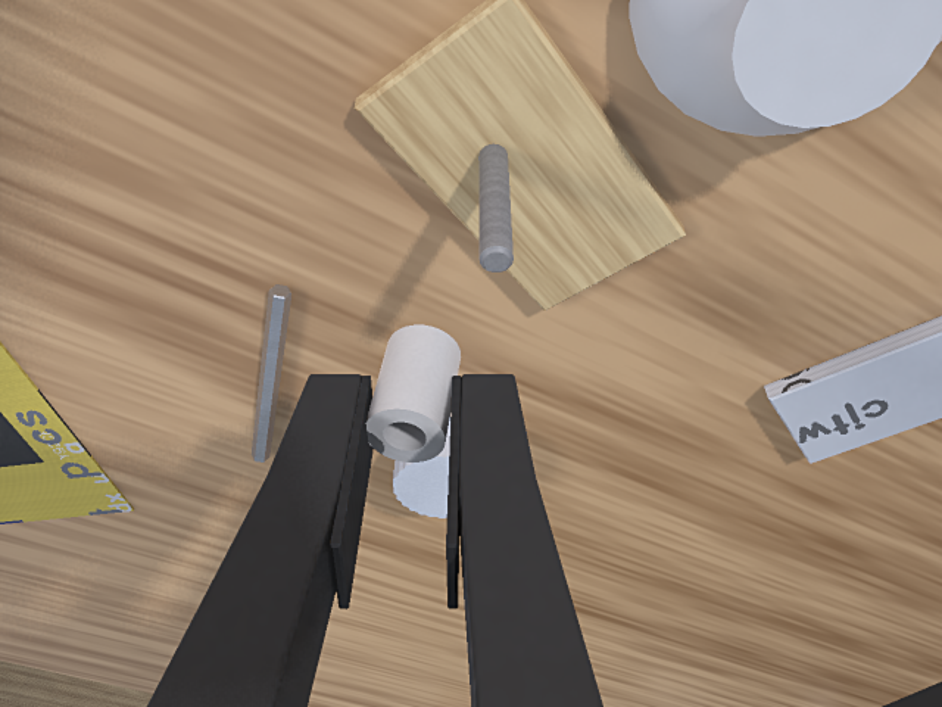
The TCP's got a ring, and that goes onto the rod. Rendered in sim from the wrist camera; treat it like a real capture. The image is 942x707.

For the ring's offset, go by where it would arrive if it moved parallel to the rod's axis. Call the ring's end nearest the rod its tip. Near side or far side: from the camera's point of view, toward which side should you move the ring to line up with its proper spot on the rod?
Near side
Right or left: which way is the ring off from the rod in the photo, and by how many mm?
Left, 12.9 mm
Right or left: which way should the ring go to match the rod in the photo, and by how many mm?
Right, 12.9 mm
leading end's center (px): (424, 351)
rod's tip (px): (496, 262)
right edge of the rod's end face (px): (509, 262)
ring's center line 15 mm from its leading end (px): (409, 414)
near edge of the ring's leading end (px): (423, 323)
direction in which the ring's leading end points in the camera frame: [0.12, -0.69, 0.71]
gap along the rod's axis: 18.4 mm
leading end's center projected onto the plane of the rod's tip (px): (428, 283)
